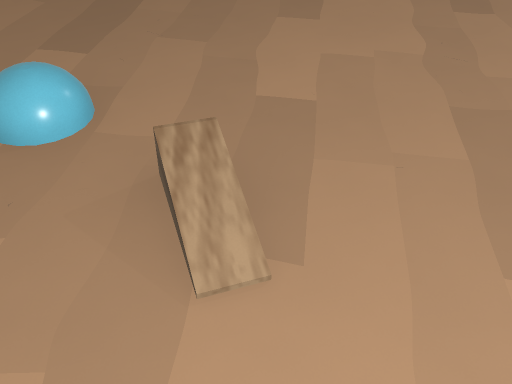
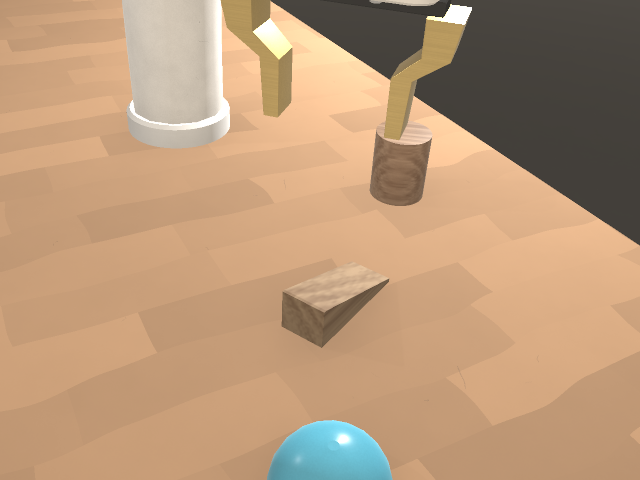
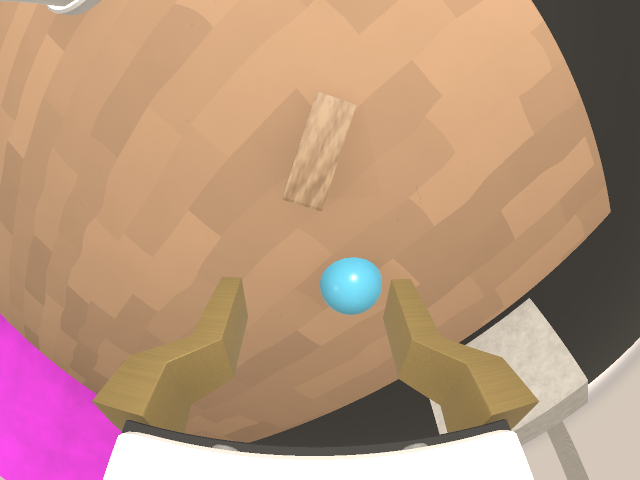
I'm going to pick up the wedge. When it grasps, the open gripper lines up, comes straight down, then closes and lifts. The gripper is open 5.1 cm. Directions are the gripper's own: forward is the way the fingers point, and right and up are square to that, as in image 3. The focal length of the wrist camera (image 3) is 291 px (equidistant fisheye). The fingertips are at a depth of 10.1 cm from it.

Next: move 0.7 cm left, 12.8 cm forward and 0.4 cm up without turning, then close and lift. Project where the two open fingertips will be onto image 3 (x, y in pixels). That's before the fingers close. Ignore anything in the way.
(271, 178) and (340, 179)

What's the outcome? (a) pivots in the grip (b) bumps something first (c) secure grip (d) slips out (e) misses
c

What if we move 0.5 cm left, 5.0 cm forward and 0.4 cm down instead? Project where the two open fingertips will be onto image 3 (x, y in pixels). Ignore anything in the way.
(255, 240) and (355, 242)

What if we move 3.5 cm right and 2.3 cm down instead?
(339, 342) and (453, 335)

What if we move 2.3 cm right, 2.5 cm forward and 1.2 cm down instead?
(308, 284) and (417, 283)

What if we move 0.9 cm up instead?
(241, 278) and (390, 280)
